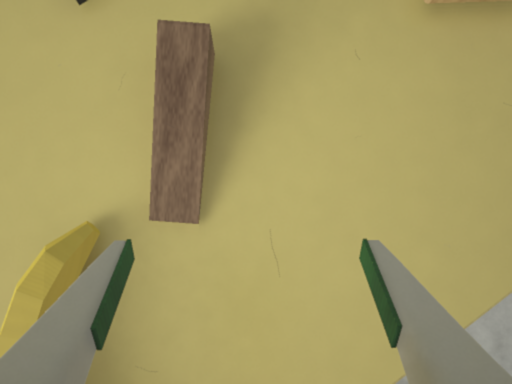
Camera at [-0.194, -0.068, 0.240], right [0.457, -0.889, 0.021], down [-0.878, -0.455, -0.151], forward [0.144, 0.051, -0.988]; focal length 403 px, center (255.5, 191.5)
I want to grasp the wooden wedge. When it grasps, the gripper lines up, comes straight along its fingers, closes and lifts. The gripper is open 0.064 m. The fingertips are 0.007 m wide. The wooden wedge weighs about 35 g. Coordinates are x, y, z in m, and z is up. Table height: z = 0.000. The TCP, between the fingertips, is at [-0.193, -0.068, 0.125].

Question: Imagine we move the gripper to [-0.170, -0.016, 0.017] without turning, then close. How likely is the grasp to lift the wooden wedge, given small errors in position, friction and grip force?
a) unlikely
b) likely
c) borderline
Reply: a

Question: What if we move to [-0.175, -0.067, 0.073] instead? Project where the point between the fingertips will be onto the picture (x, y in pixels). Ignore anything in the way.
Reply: [266, 211]

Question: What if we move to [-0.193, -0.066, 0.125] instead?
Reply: [240, 244]

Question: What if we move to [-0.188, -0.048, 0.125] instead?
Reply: [193, 202]

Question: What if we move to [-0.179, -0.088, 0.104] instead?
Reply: [318, 241]
